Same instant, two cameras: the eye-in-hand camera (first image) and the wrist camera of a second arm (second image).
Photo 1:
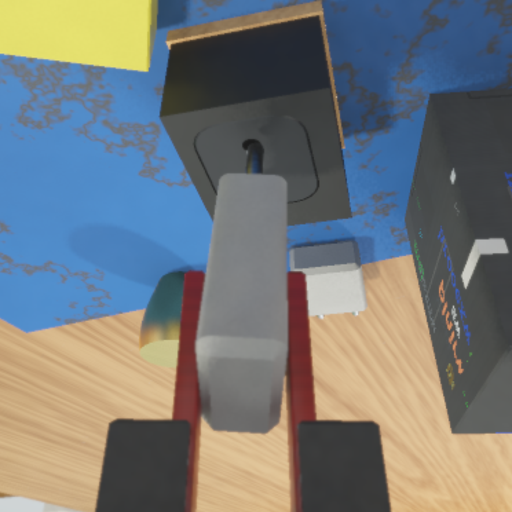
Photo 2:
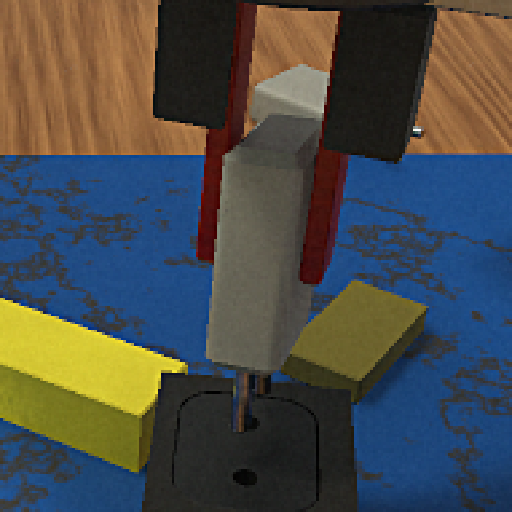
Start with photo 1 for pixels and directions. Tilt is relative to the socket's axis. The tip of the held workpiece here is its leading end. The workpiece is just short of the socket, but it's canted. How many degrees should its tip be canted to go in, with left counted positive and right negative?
+3°

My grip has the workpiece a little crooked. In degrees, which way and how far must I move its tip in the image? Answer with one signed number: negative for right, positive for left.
3°

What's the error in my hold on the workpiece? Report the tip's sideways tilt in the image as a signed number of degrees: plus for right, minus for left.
3°

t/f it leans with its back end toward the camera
true

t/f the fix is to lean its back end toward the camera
false

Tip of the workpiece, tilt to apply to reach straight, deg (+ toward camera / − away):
10°

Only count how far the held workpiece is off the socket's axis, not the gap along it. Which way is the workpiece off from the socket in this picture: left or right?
left

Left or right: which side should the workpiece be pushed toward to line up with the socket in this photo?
right

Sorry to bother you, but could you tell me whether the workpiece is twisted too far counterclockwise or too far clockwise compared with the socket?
Clockwise

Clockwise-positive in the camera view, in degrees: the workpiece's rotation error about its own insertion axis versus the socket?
14°

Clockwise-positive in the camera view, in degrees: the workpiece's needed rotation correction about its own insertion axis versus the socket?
-14°

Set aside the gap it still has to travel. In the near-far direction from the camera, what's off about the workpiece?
It's too near the camera.

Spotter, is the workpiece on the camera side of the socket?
Yes
